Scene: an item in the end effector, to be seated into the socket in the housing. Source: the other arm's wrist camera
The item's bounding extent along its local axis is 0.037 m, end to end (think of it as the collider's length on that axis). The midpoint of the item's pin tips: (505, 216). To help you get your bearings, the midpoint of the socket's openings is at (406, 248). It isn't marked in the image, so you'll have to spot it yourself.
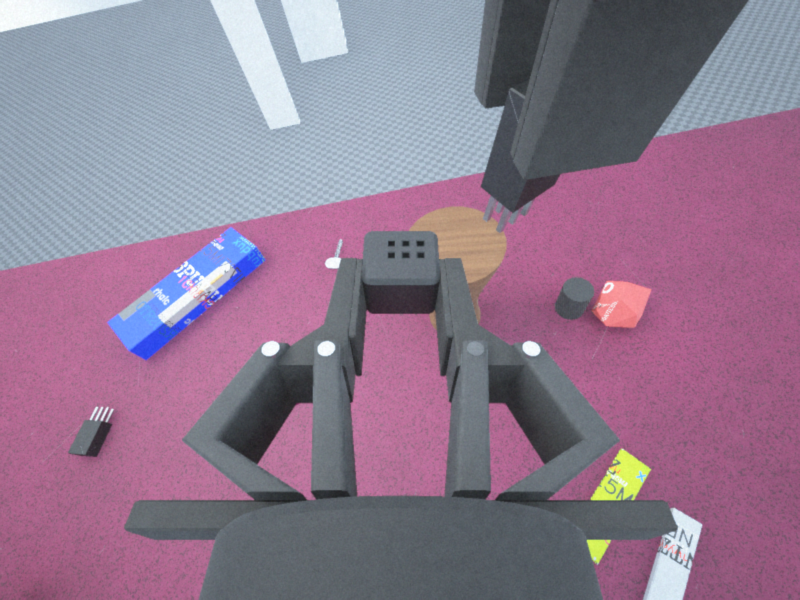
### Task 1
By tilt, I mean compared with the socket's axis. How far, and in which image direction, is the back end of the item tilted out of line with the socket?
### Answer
2° to the right
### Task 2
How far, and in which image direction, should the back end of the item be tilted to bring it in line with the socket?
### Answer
2° to the left
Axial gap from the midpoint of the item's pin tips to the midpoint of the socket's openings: 22.8 mm
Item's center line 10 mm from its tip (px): (516, 190)
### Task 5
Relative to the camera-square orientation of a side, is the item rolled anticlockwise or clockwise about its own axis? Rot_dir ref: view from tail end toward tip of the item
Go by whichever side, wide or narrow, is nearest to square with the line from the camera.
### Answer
Clockwise
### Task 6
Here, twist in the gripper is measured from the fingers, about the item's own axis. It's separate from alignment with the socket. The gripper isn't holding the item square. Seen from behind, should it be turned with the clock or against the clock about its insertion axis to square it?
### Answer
It should be turned with the clock.
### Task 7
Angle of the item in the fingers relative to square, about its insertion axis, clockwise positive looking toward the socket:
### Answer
-27°
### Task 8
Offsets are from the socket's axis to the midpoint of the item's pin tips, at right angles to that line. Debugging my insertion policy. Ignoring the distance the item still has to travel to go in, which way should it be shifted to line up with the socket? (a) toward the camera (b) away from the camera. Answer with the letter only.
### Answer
b
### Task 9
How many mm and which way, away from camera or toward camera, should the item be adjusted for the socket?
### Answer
0.9 mm away from the camera.
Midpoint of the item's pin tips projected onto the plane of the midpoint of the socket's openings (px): (488, 264)
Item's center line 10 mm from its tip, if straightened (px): (514, 189)
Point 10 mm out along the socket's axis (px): (406, 229)
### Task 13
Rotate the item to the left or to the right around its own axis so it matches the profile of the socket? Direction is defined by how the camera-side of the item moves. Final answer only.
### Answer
Left
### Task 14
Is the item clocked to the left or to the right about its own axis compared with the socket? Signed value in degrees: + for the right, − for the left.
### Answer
39
